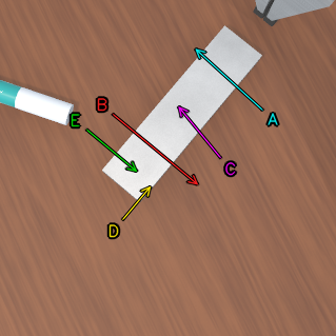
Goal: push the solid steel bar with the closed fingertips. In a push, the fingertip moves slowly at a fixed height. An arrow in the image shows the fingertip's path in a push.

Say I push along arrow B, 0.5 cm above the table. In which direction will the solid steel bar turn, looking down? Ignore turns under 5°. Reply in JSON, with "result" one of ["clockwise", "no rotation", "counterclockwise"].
{"result": "counterclockwise"}
